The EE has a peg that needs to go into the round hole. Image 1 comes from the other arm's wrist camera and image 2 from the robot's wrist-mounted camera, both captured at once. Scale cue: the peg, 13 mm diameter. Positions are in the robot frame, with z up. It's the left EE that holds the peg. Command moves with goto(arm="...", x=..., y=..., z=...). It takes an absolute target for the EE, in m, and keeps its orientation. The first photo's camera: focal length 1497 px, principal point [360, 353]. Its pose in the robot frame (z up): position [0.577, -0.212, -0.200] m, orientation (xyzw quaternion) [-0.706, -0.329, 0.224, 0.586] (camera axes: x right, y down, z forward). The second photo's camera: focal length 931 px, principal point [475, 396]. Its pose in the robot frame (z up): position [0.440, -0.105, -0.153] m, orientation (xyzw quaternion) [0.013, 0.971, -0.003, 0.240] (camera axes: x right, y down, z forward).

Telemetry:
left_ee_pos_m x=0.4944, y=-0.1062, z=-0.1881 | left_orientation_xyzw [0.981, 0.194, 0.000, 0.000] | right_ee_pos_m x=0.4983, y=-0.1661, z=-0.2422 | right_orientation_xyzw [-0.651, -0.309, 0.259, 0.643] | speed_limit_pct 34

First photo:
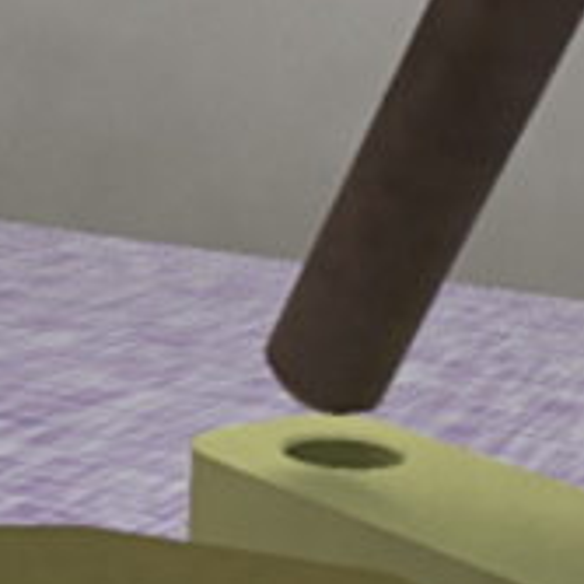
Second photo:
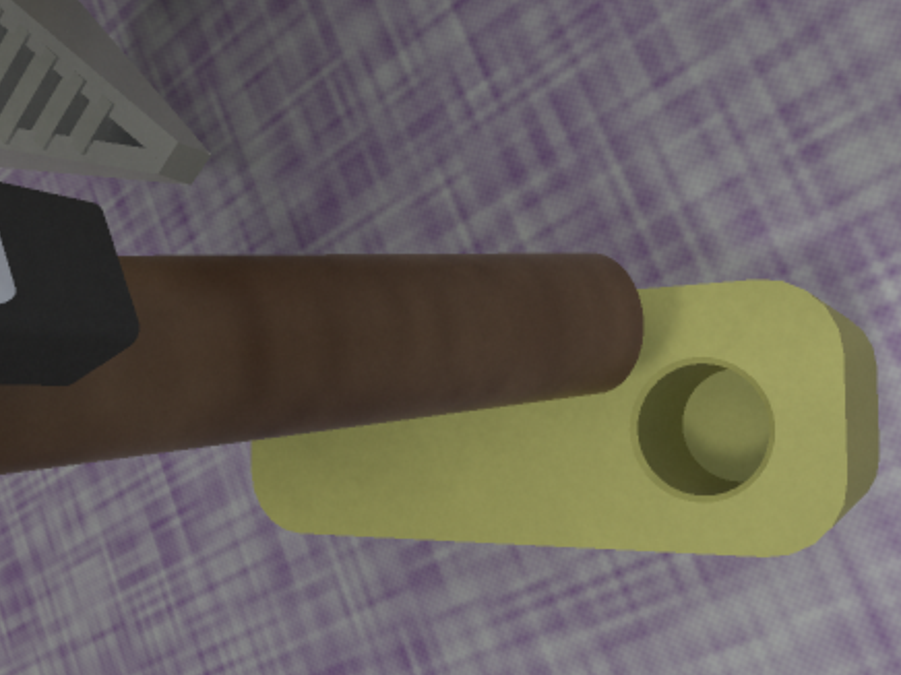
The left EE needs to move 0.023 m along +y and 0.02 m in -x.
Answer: goto(arm="left", x=0.4744, y=-0.0832, z=-0.1881)
